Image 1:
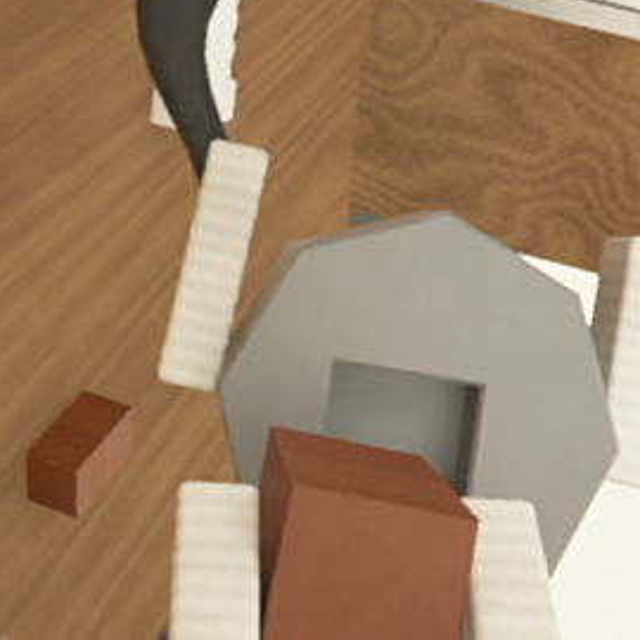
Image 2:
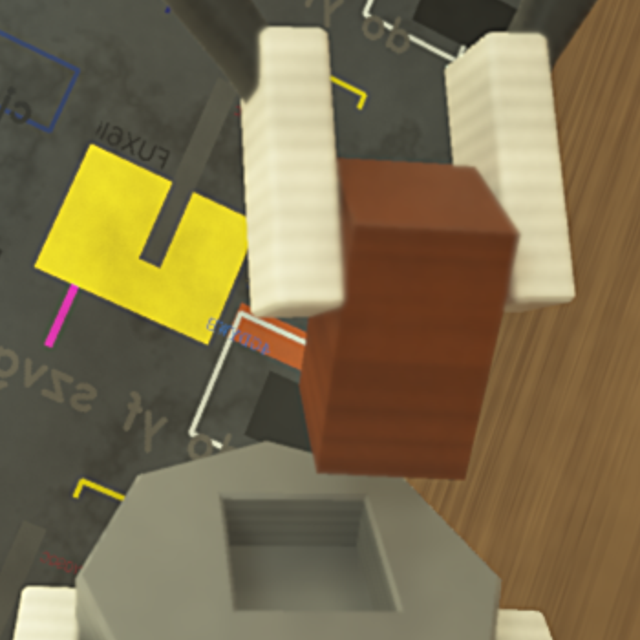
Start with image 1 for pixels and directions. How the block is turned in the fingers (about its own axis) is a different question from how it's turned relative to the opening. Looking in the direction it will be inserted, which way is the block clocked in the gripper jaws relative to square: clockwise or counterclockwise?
Clockwise
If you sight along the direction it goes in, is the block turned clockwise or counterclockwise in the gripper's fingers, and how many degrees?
Clockwise, 8 degrees
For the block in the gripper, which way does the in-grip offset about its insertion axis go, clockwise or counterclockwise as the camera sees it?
clockwise
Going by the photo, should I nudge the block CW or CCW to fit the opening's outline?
Nudge it 2° CCW.
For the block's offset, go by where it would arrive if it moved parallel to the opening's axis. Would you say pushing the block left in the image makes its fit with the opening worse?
Yes
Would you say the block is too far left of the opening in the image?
Yes
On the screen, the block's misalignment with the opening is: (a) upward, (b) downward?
(b) downward
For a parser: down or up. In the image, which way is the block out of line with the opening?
down
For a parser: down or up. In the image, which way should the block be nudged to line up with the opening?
up
